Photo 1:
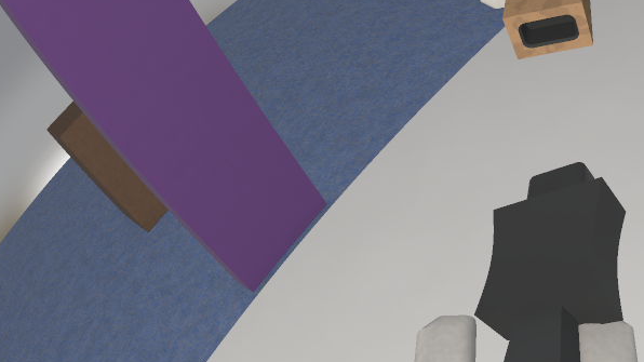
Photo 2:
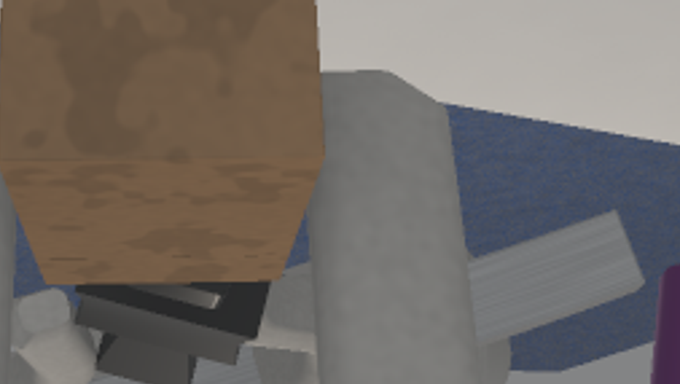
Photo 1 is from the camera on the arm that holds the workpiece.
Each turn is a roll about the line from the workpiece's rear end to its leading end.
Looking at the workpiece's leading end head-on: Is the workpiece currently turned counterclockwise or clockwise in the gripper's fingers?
Clockwise
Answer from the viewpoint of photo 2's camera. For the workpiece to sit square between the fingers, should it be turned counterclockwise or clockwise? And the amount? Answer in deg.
31° counterclockwise
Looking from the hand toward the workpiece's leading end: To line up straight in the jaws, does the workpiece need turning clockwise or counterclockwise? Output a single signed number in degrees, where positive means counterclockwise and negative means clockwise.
-31
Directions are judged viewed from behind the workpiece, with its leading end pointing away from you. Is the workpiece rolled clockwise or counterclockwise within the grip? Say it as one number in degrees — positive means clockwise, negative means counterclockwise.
-31
